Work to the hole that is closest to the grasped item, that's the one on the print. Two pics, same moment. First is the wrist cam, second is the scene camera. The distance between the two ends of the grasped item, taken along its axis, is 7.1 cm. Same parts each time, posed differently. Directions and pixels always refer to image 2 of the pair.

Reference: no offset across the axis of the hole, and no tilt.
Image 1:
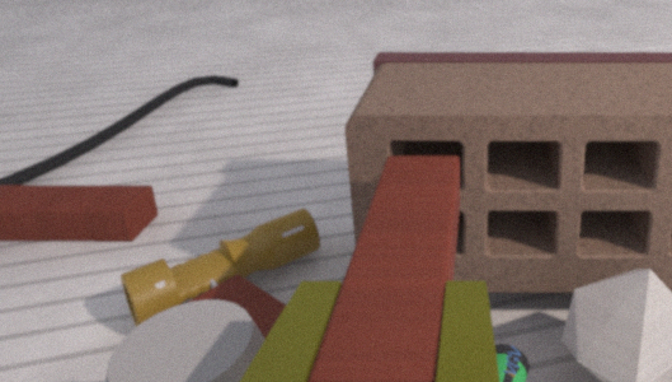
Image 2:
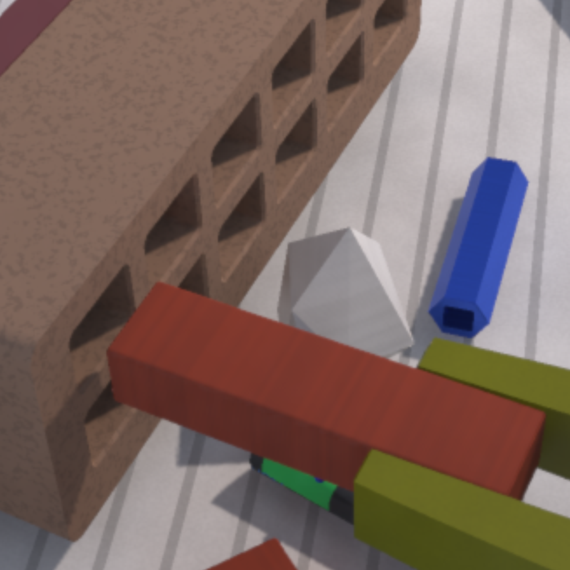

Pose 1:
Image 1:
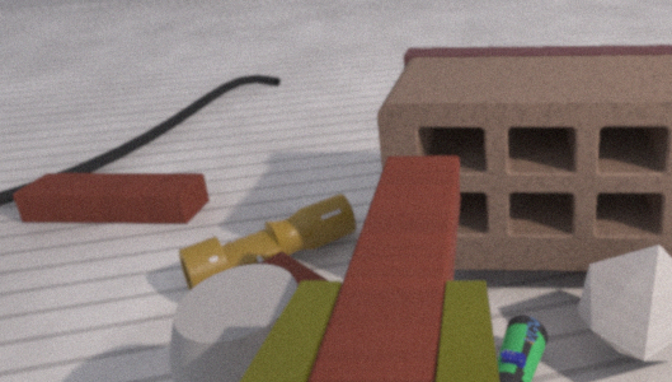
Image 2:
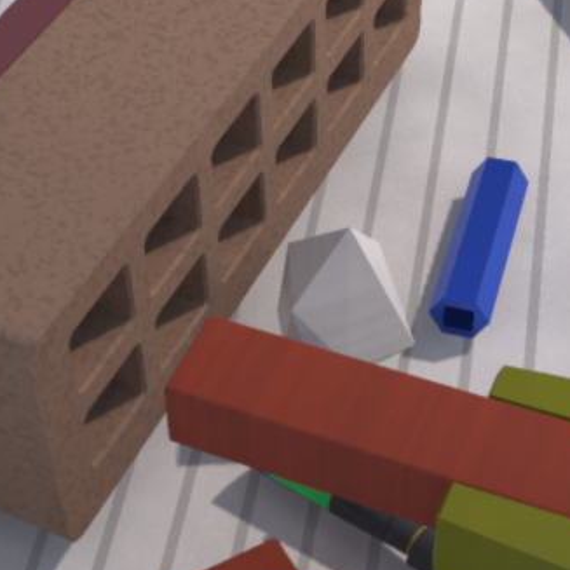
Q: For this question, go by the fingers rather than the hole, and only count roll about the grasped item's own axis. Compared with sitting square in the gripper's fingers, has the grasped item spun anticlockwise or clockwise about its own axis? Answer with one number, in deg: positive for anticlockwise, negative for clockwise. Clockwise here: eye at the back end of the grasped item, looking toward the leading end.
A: 0

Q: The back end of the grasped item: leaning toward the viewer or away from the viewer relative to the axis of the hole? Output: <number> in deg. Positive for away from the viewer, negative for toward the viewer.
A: 2

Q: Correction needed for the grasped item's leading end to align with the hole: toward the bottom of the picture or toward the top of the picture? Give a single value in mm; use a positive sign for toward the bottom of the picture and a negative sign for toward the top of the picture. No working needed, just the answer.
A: -3

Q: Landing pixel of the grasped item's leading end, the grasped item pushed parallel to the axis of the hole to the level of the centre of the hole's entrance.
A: [88, 340]
